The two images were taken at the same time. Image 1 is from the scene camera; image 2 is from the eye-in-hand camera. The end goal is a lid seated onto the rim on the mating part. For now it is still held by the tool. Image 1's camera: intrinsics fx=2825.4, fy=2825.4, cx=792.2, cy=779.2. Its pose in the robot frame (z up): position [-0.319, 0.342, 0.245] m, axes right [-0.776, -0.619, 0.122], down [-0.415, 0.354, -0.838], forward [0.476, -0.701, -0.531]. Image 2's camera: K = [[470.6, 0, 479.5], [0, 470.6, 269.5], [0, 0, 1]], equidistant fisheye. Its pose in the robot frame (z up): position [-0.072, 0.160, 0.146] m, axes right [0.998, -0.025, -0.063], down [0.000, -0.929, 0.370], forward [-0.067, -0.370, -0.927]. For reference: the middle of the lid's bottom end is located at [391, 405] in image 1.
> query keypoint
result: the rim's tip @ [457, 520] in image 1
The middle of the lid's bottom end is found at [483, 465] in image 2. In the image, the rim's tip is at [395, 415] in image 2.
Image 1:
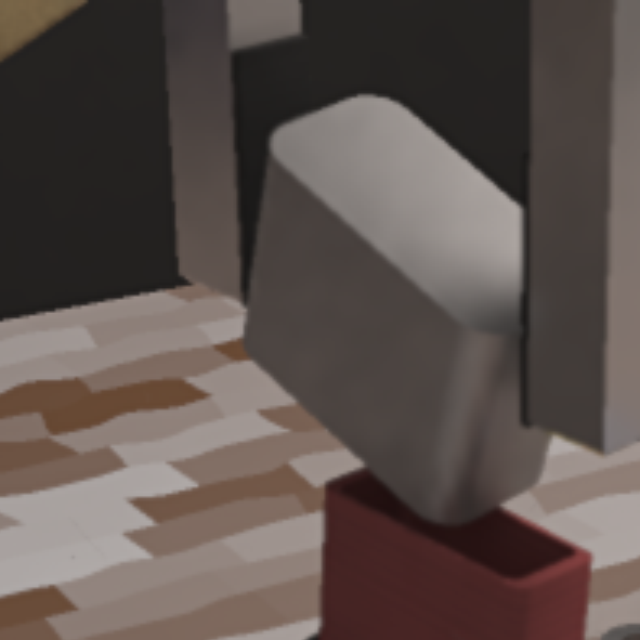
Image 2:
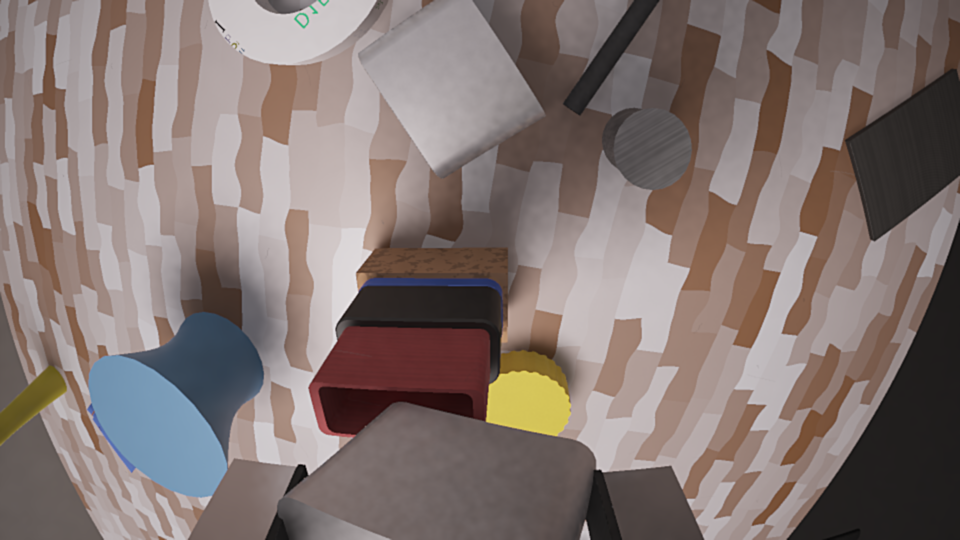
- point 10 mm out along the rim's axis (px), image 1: [461, 451]
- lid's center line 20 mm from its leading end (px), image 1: [414, 294]
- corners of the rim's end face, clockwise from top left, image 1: [317, 484], [397, 453], [599, 556], [521, 591]
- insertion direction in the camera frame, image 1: [-0.12, 0.84, 0.53]
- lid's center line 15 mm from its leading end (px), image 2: [452, 512]
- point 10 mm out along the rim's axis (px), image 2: [384, 447]
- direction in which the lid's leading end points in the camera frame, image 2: [0.36, -0.21, 0.91]
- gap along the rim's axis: 7.6 mm
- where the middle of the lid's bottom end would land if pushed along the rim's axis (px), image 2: [485, 439]
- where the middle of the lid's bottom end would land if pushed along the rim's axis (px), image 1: [389, 456]
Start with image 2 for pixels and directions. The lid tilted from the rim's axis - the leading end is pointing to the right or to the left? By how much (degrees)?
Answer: right, 19 degrees
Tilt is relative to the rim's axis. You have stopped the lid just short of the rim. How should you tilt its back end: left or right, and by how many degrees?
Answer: Right, 19°
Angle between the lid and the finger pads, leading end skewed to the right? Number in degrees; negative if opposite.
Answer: +21
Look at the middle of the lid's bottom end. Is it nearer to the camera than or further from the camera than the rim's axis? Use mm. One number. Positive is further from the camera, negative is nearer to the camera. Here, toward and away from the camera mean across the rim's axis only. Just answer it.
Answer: +1.6
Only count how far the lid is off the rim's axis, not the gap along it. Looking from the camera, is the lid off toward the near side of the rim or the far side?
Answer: Far side
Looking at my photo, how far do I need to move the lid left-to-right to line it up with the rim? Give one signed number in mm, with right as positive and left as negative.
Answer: -19.3 mm
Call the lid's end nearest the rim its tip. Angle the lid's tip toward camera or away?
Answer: toward
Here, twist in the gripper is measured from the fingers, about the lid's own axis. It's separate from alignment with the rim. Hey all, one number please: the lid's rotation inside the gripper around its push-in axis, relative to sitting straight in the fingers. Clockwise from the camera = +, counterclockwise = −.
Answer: 2°
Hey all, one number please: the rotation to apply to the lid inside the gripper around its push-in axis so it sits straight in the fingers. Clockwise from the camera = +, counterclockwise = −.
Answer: -2°
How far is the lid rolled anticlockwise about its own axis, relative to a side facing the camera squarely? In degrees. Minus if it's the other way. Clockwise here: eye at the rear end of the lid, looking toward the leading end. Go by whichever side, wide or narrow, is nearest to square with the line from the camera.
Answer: +23
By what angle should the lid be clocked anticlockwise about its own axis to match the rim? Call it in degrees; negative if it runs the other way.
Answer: +1
